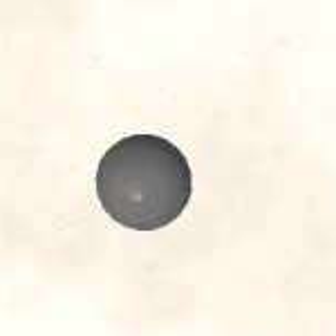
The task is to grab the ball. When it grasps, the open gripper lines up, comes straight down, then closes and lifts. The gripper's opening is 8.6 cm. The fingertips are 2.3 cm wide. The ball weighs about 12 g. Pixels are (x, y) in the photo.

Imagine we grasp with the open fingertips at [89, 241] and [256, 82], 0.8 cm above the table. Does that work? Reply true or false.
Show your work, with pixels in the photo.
Way in: clear.
The fingers overlap it by 2.6 cm from their tips.
Width at the pads: 3.3 cm
Once gripped, the pads press on it head-on.
Weight: about 12 g
Center of mass: [144, 182], 0.3 cm horizontally from the middle of where it's gripped
The pads can hold that.
Answer: true
